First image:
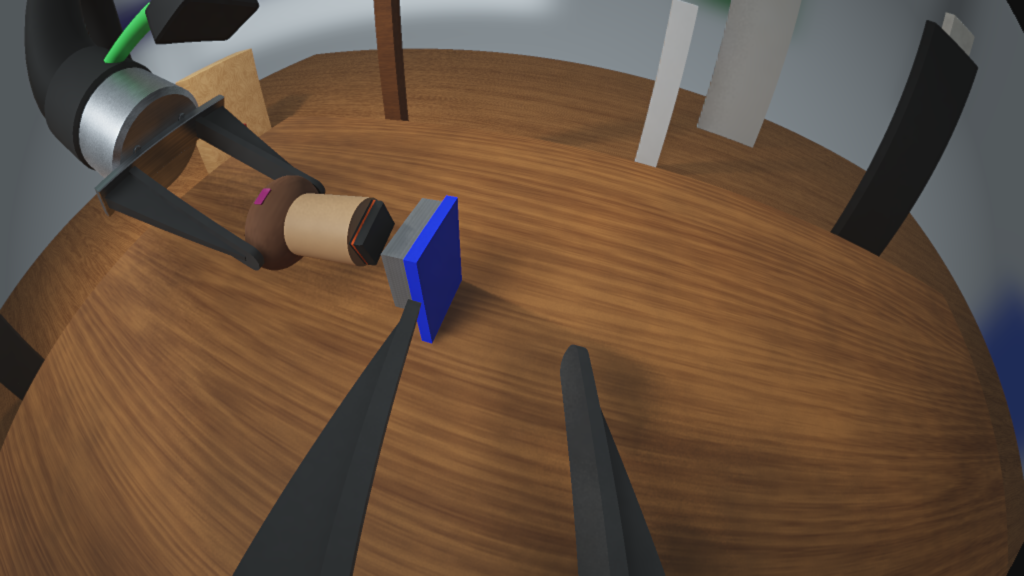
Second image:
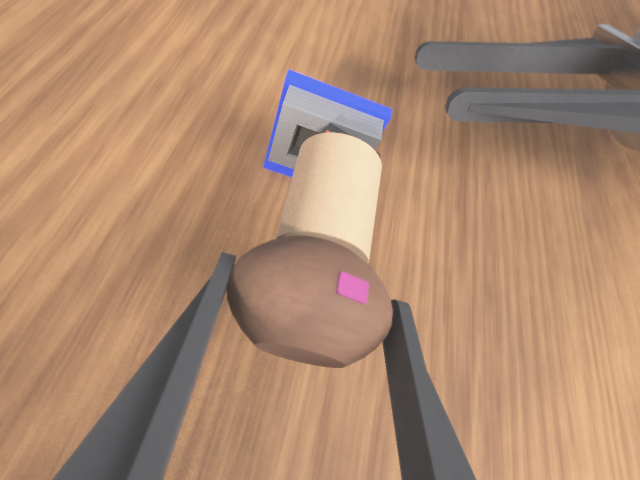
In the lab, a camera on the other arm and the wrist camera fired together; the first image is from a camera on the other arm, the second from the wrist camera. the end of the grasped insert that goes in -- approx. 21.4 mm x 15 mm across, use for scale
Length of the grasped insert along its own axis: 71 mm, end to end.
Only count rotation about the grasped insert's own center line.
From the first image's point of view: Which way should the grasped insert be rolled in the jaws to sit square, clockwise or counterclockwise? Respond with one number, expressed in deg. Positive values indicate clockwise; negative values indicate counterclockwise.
15.6
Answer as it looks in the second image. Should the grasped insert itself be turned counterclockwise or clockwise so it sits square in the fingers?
Counterclockwise
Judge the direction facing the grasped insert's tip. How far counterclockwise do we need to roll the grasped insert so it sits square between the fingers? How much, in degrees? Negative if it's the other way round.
-15.6
